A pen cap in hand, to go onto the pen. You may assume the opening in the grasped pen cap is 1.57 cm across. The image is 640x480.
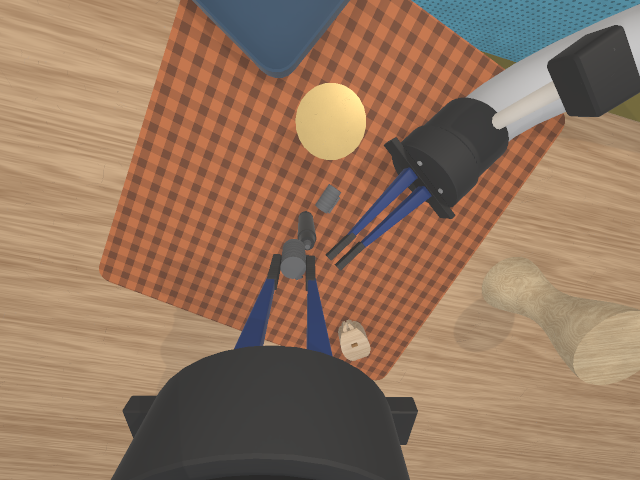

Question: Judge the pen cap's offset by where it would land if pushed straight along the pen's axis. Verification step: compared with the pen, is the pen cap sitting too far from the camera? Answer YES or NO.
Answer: NO

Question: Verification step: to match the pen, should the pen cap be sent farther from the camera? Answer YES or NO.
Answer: YES

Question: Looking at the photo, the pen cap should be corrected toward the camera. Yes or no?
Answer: No

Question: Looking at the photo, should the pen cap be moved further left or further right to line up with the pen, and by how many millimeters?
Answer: Further right, 11.5 mm

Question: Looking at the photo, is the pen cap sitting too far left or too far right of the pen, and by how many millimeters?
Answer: Too far left, 11.5 mm

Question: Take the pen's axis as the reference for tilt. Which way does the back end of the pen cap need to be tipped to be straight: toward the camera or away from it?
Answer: The back end needs to be tipped toward the camera.
